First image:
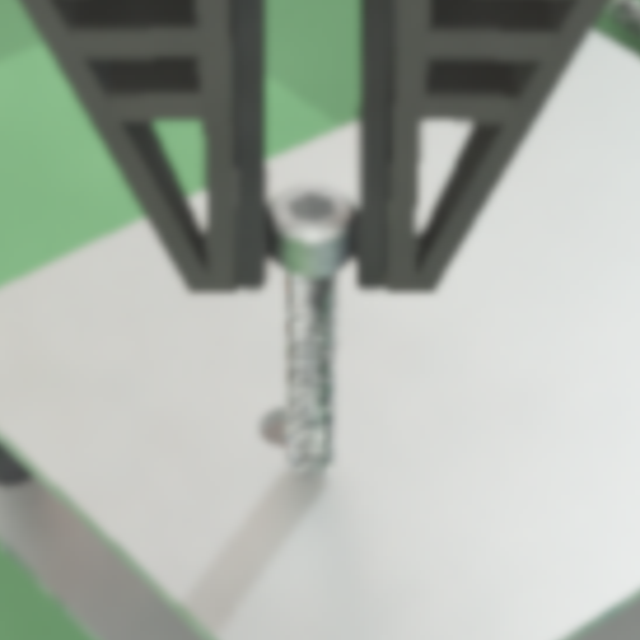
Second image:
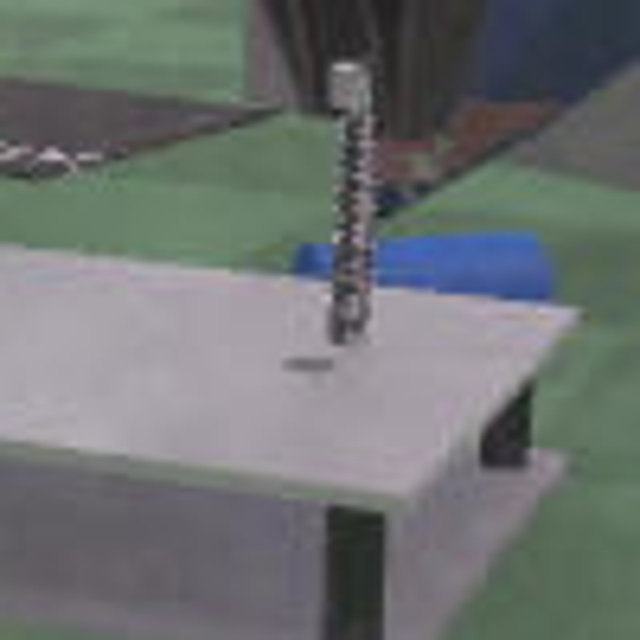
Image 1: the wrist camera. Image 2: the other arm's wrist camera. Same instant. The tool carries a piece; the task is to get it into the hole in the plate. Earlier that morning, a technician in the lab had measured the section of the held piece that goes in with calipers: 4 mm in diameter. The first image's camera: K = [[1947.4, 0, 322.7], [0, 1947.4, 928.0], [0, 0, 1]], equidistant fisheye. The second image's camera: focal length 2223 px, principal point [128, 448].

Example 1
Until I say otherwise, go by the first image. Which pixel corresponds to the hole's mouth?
[288, 426]
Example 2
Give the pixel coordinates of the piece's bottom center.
[310, 461]
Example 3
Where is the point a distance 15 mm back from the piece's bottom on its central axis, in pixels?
[311, 320]
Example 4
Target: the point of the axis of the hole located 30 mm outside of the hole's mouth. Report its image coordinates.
[287, 119]
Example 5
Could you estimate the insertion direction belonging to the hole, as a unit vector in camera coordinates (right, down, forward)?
[-0.01, 0.53, 0.85]
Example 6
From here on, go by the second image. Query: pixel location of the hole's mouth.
[308, 364]
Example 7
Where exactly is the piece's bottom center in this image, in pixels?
[346, 342]
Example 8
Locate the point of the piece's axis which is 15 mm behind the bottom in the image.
[357, 181]
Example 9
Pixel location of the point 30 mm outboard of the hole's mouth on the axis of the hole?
[319, 31]
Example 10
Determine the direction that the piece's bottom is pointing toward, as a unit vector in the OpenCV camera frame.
[-0.04, 0.95, 0.30]
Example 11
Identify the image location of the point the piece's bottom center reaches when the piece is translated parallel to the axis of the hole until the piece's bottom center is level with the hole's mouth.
[345, 353]
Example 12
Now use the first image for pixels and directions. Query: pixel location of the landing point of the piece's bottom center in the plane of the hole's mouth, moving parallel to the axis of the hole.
[310, 470]
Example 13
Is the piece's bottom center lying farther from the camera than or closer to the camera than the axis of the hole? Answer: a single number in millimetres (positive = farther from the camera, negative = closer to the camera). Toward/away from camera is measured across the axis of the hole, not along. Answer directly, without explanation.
-5.1
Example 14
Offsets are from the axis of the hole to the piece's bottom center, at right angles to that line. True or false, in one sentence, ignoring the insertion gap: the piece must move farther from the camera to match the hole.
True, it must move farther from the camera.
